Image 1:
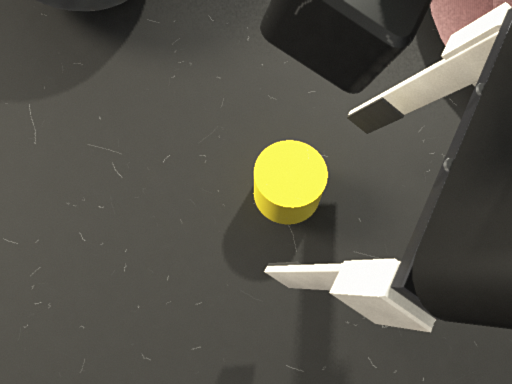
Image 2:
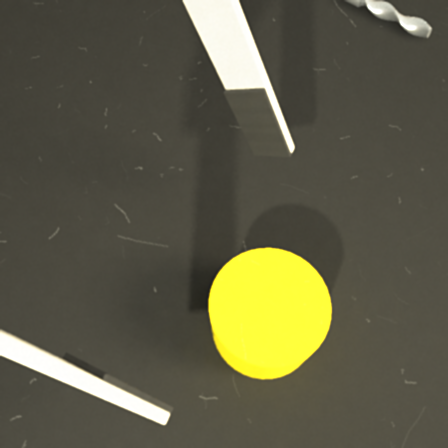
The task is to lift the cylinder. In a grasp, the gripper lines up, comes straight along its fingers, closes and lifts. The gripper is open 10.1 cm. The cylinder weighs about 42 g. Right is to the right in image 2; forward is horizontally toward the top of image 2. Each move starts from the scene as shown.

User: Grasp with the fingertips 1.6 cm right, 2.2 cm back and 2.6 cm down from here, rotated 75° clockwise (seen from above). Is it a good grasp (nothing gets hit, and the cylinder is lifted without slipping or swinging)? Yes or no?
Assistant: Yes

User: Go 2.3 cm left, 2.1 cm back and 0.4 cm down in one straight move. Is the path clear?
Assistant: Yes

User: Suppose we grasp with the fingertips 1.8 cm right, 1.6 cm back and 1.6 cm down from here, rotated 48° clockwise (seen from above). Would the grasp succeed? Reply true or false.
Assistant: true

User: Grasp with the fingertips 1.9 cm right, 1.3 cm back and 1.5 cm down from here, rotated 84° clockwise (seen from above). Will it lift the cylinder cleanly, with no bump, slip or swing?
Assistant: Yes

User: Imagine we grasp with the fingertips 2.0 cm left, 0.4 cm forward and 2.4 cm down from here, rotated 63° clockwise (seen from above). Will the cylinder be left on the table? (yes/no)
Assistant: yes

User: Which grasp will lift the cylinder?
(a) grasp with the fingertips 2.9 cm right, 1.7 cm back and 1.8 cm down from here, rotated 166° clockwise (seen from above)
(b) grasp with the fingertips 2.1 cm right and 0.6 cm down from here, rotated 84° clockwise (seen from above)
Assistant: (a)

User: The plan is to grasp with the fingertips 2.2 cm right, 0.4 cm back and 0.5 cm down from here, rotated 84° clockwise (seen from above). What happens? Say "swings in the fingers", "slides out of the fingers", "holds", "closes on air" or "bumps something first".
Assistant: slides out of the fingers

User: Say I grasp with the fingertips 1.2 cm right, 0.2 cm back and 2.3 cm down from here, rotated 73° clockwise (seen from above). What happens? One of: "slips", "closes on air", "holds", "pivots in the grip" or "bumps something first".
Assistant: holds

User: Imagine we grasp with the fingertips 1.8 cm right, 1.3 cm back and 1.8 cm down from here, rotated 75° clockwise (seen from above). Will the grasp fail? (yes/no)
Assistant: no
